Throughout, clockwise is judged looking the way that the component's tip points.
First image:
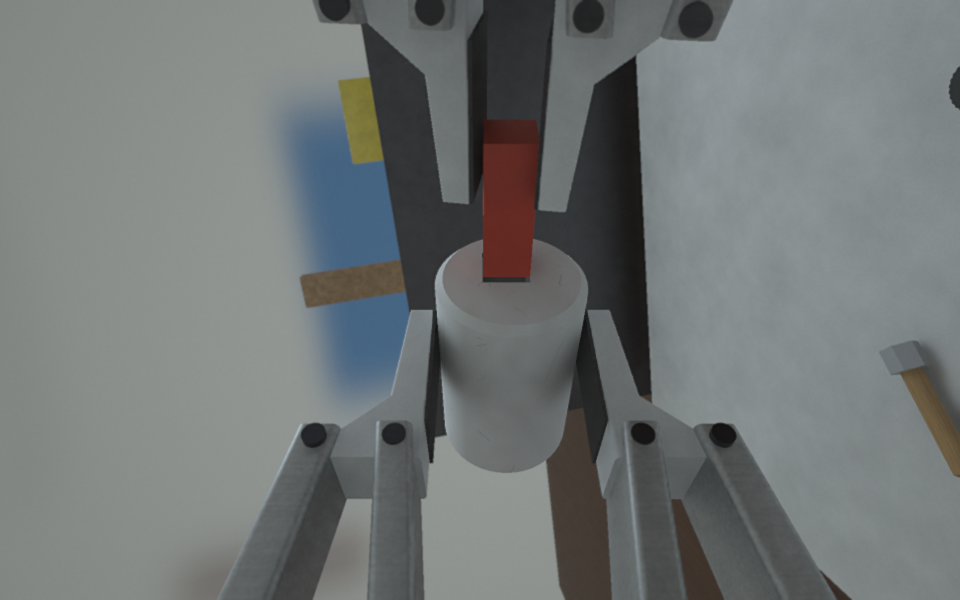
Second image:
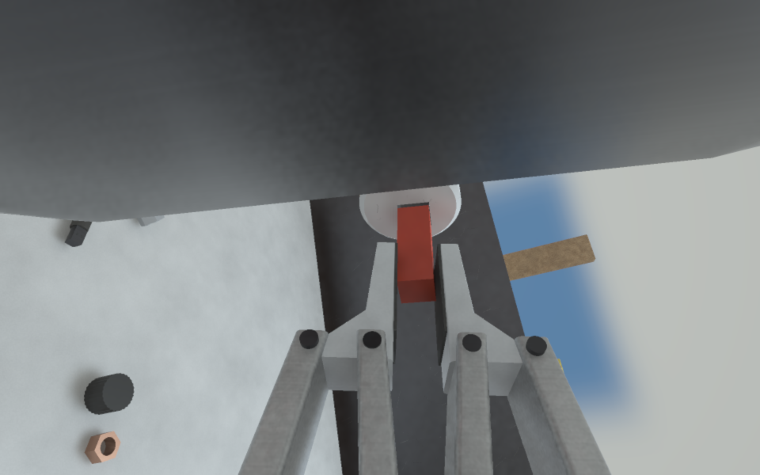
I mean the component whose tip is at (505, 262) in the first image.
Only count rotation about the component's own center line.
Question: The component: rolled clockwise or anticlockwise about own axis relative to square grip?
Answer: anticlockwise
